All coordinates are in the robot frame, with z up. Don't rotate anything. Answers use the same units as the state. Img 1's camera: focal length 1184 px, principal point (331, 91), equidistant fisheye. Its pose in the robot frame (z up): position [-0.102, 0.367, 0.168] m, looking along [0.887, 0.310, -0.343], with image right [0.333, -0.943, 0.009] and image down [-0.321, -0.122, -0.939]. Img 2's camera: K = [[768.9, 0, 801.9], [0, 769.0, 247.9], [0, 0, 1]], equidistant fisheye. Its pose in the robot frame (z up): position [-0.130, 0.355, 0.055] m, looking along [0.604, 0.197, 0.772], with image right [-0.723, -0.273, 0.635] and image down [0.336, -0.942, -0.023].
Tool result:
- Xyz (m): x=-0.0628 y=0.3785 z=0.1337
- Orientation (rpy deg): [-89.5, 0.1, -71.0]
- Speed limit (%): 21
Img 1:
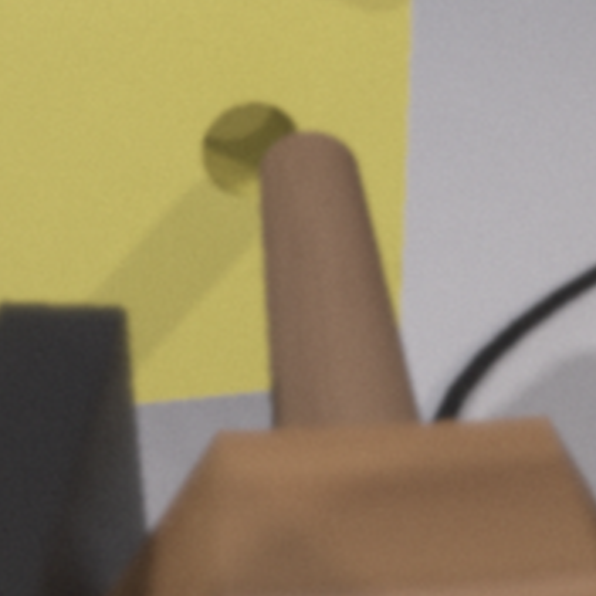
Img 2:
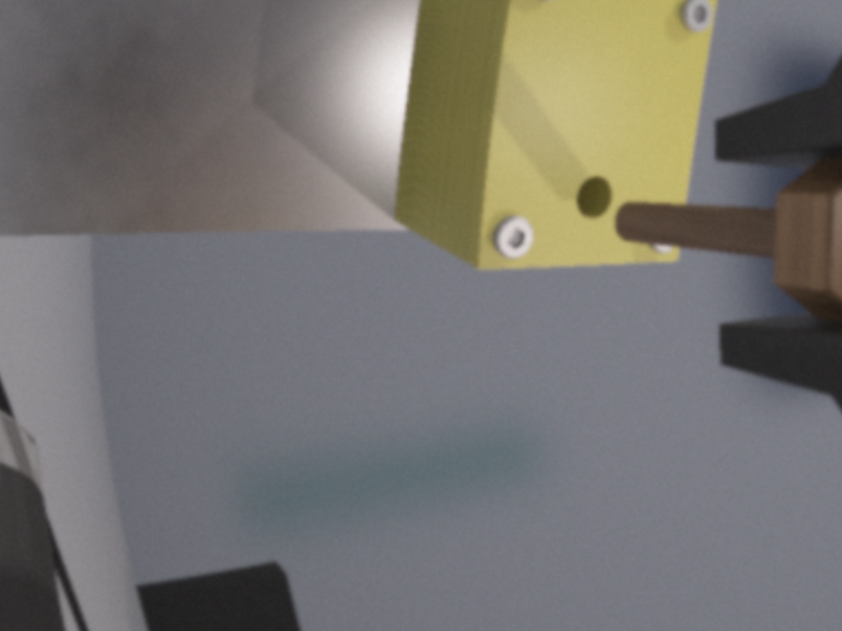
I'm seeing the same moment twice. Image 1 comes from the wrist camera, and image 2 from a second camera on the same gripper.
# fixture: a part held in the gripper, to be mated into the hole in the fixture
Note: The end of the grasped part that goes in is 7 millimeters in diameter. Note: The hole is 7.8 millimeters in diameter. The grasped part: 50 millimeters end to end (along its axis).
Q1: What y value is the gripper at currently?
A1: 0.3785

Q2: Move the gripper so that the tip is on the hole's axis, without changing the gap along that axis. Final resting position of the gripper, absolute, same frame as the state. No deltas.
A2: x=-0.0641 y=0.3806 z=0.1322
